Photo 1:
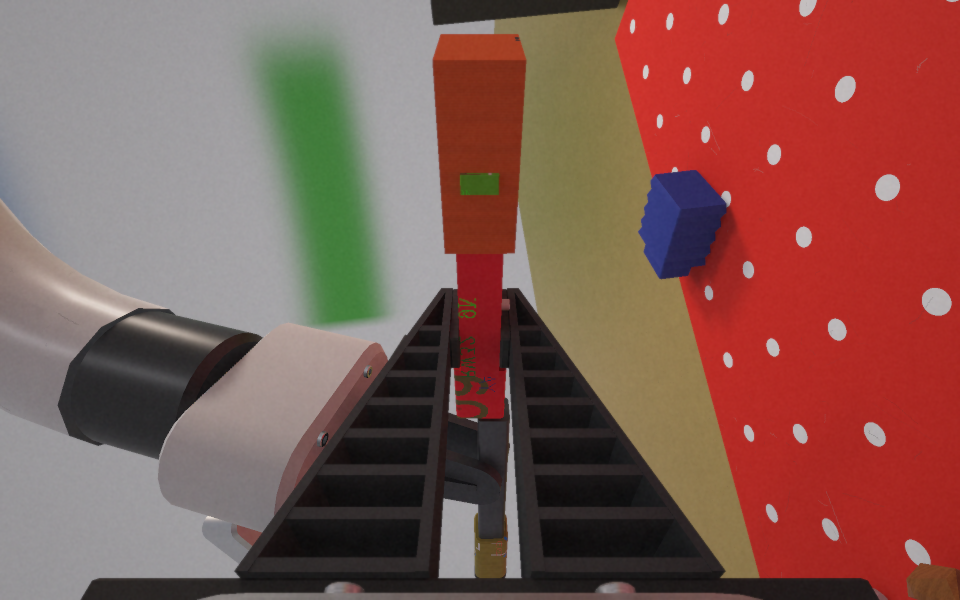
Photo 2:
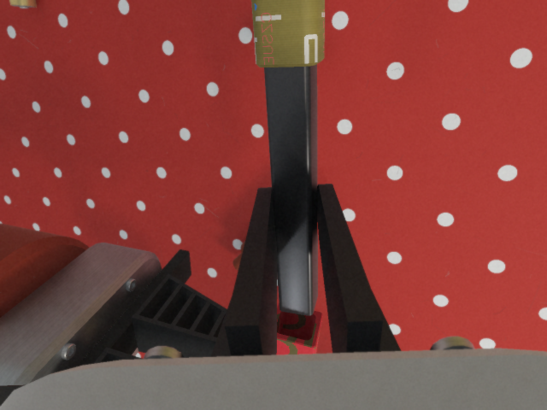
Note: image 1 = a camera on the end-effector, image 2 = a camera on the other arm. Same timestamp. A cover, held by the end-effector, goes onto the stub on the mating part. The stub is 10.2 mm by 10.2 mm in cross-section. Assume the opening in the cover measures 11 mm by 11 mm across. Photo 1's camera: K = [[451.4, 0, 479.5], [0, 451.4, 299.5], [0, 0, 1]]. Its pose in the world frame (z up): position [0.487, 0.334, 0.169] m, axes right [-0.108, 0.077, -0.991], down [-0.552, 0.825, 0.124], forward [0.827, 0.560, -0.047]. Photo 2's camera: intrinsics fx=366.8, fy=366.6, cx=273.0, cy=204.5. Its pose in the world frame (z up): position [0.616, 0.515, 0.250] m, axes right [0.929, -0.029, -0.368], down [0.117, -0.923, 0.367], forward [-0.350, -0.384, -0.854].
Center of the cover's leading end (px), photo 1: (480, 399)
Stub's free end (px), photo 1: (493, 409)
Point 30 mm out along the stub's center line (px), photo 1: (494, 335)
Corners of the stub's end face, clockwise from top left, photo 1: (477, 397), (508, 397), (510, 421), (477, 421)
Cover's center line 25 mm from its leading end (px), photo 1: (480, 344)
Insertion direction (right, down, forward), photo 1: [0.00, 0.83, 0.56]
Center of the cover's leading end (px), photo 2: (295, 323)
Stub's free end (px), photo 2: (299, 301)
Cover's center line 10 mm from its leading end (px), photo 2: (293, 346)
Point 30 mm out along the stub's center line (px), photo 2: (301, 370)
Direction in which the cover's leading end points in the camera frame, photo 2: [0.06, -0.88, -0.48]
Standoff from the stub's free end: 5 mm
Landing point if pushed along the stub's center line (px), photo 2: (295, 311)
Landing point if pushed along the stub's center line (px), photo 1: (480, 409)
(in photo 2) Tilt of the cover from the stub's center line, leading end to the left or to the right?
Right
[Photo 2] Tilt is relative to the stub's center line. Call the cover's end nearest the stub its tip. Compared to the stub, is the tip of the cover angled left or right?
Right.
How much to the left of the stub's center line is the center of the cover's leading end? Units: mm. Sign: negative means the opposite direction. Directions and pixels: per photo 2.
1
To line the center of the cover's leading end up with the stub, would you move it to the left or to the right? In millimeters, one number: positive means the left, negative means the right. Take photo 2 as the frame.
-1
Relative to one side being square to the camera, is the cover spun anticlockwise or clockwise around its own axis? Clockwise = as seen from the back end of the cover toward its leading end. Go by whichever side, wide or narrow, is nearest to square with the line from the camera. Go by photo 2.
Anticlockwise
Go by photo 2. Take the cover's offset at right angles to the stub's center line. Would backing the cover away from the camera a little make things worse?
No
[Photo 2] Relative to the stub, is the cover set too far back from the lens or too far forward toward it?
Too far forward toward the lens, 4 mm.
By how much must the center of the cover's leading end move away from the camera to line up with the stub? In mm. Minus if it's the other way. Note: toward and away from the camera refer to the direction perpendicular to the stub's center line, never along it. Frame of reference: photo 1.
0
